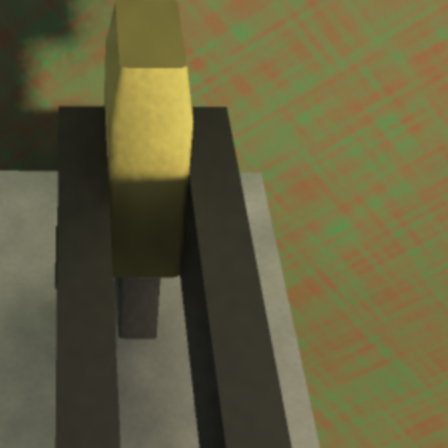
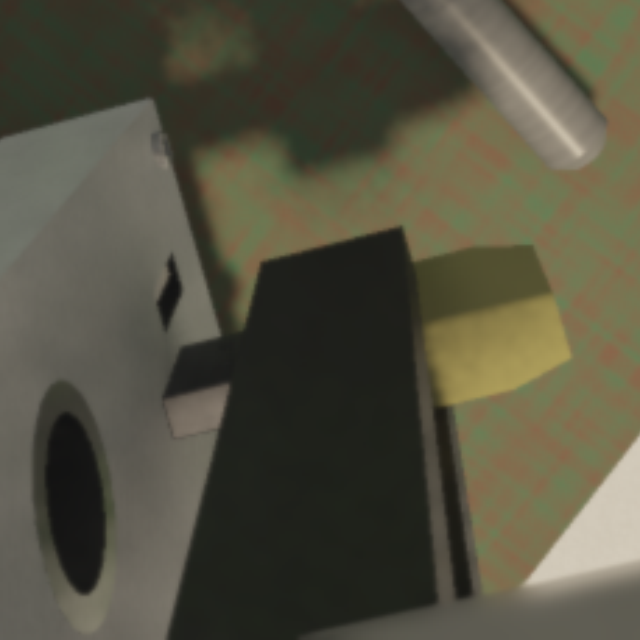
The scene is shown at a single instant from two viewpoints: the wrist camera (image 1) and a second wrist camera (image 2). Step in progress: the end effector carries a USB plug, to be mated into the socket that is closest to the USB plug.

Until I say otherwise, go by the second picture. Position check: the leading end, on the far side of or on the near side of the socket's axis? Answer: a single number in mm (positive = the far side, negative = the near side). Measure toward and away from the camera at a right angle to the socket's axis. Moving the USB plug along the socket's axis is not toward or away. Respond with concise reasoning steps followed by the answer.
The second picture: leading end at (176, 391), socket at (169, 290)
The first picture: leading end at (135, 304), socket at (74, 256)
Let g be the gap along the axis, d the offset away from the second picture's camera, and s the offset downward in the second picture
s ≈ 10.0 mm
In the second picture it looks -1.3 mm out along the axis: 0.97 g + 0.25 d - 0.01 s = -1.3
In the first picture it looks -5.6 mm out along the axis: 0.73 g + 0.64 d - 0.23 s = -5.6
Solving: g = 0.1 mm, d = -5.3 mm
Answer: -5.3

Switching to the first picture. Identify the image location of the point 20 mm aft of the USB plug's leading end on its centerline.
(141, 177)

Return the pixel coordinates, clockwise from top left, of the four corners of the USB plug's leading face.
(115, 269), (150, 270), (156, 340), (118, 340)

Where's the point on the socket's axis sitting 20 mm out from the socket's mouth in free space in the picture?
(75, 132)

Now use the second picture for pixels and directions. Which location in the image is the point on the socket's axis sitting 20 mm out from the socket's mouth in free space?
(343, 246)

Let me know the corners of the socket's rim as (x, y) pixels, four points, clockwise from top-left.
(172, 250), (183, 290), (165, 335), (152, 291)

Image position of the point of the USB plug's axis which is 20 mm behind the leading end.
(363, 345)

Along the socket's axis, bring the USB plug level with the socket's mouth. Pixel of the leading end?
(174, 391)

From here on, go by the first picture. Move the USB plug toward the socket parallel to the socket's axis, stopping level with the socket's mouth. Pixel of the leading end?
(135, 304)
